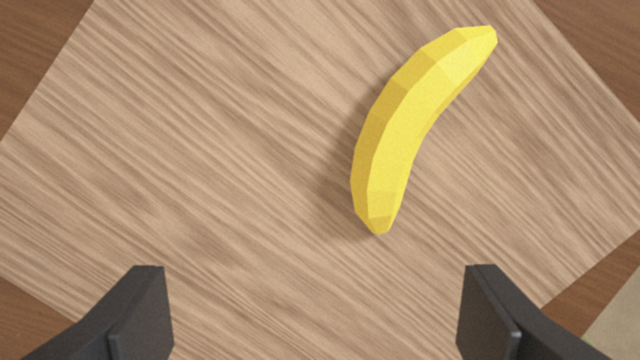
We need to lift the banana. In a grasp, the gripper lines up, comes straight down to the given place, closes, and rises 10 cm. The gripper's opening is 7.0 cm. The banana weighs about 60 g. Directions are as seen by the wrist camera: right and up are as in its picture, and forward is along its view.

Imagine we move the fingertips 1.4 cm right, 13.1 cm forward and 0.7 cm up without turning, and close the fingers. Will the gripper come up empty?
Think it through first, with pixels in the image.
Open fingertips: (280, 222) and (407, 222)
Their height above the table: 1.5 cm
Way in: clear.
The fingers overlap it by 0.8 cm from their tips.
They meet a corner or a slope.
That's too steep for friction to hold.
Answer: Yes.

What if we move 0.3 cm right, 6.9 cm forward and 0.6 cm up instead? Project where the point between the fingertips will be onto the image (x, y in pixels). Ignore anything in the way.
(324, 239)

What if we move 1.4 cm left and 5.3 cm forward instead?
(277, 262)

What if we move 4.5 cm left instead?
(129, 305)

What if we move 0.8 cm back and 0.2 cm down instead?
(315, 324)
